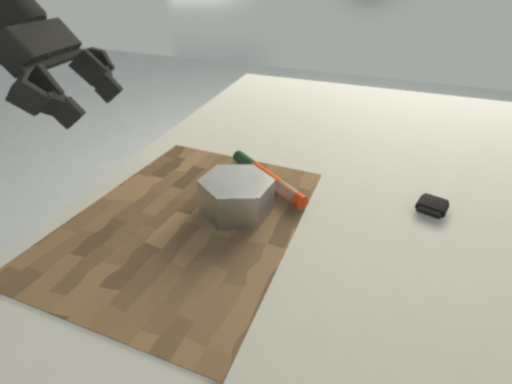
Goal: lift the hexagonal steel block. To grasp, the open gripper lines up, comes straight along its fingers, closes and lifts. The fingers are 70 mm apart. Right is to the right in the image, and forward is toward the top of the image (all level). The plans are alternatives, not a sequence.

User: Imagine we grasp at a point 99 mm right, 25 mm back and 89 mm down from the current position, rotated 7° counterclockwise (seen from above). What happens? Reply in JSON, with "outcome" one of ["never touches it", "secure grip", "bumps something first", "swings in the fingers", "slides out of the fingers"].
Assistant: {"outcome": "slides out of the fingers"}

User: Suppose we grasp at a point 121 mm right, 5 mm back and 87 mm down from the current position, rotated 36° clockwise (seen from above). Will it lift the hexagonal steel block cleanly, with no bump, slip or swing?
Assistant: No.

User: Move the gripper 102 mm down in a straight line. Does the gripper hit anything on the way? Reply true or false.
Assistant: true

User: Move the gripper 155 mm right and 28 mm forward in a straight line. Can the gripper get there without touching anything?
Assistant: Yes

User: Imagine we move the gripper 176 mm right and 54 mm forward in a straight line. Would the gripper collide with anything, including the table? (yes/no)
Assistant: no
